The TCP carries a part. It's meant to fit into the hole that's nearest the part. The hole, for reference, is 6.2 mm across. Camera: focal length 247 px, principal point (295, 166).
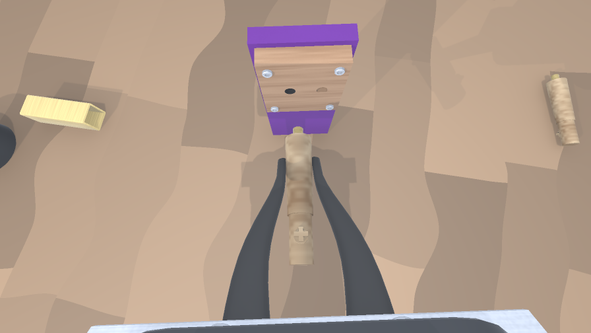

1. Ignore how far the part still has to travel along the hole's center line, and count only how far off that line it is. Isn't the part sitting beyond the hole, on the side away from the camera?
Yes
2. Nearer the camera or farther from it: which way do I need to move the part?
Nearer the camera.
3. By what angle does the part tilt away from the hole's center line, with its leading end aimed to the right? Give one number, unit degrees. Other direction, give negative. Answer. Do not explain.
0.6
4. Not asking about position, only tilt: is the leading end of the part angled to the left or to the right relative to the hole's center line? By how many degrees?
Right, 0.6 degrees
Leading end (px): (297, 129)
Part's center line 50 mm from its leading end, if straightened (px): (301, 221)
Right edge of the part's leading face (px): (303, 129)
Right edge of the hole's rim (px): (295, 91)
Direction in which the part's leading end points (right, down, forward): [-0.02, -0.91, 0.41]
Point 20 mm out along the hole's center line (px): (291, 124)
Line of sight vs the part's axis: 57.5 degrees
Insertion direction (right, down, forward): [-0.03, -0.98, 0.22]
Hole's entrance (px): (290, 91)
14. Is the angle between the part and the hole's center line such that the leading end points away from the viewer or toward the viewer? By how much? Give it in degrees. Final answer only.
Away, 11.3 degrees
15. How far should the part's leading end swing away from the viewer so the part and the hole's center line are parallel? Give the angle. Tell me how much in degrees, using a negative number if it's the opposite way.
-11.3
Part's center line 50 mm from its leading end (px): (300, 218)
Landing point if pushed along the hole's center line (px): (296, 93)
